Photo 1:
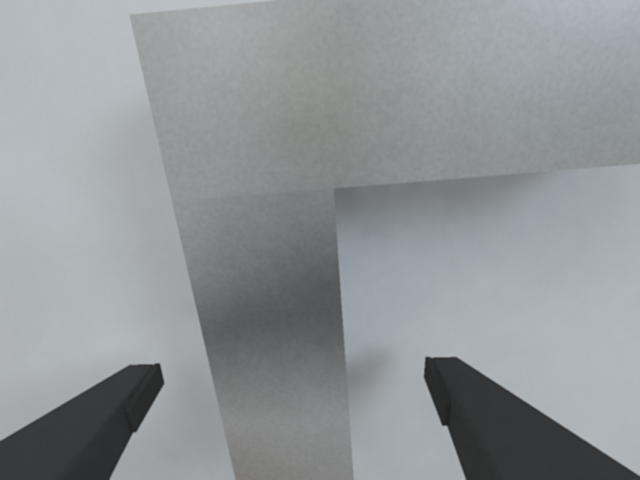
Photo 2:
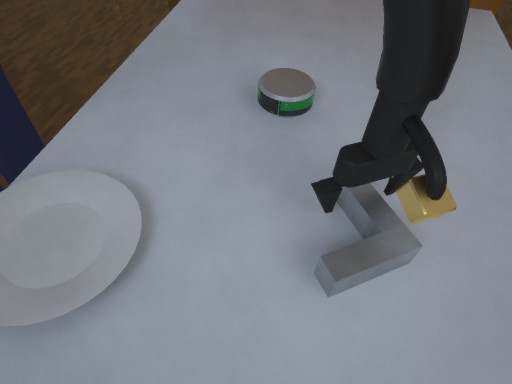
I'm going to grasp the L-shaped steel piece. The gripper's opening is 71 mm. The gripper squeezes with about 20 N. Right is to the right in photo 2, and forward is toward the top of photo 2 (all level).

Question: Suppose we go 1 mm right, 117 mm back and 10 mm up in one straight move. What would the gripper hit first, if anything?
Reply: The L-shaped steel piece
